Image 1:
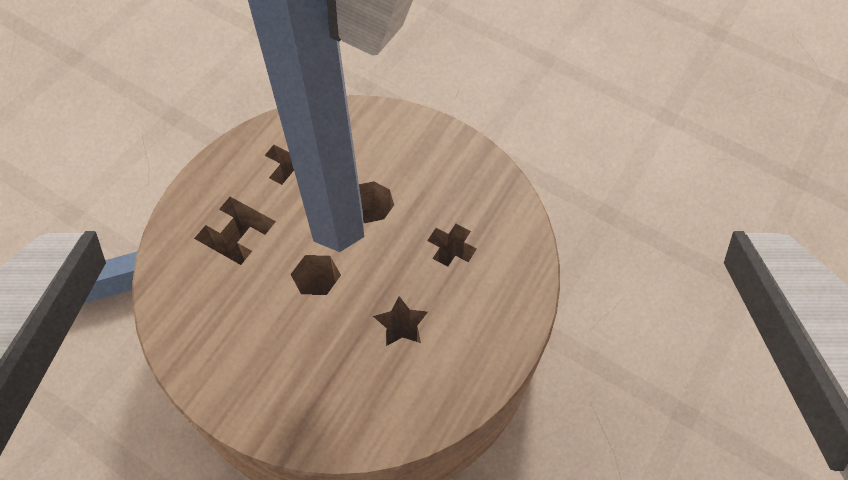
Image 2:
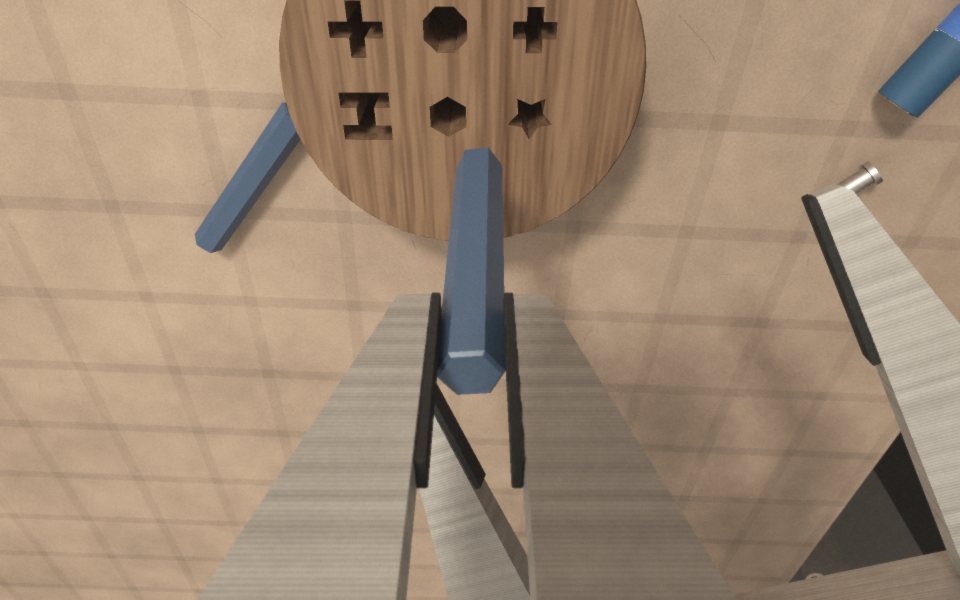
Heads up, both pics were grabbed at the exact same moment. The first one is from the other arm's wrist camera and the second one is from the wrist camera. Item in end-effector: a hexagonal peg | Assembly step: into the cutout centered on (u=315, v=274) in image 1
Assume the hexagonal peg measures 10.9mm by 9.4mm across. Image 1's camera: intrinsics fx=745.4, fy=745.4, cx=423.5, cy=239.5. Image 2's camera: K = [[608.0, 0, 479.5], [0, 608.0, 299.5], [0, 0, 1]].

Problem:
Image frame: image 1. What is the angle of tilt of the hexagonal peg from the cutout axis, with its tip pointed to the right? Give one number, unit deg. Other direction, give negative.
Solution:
1
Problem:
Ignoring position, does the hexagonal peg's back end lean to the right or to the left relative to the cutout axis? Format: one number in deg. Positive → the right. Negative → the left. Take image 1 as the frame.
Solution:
-1
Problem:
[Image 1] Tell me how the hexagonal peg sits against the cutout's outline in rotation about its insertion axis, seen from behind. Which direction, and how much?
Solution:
Clockwise, 24 degrees
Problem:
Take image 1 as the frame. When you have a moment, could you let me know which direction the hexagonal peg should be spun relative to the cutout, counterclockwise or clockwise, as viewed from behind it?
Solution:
Counterclockwise
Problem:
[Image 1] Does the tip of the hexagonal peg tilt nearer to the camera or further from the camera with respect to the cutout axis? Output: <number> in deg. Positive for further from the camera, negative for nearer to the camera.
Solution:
1
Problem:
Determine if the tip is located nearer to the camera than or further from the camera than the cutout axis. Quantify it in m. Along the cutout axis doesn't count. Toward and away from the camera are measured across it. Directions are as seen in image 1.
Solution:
nearer, 0.006 m
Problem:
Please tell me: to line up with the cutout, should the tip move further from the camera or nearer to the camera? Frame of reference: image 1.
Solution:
further
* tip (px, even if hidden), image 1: x=338, y=227
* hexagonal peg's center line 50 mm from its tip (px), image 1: x=300, y=39
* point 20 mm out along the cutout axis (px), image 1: x=305, y=230
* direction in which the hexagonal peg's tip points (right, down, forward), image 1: [0.00, 0.47, 0.88]
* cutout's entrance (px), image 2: x=448, y=117
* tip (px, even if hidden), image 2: x=479, y=165
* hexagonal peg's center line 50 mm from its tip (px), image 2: x=473, y=303
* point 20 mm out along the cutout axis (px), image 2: x=443, y=148
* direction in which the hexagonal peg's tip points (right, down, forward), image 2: [0.02, -0.64, 0.76]
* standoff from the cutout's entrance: 0.029 m
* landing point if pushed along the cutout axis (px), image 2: x=480, y=117
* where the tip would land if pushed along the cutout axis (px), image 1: x=348, y=293
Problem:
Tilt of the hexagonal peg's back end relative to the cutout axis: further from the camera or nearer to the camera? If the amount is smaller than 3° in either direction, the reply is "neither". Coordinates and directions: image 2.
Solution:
neither
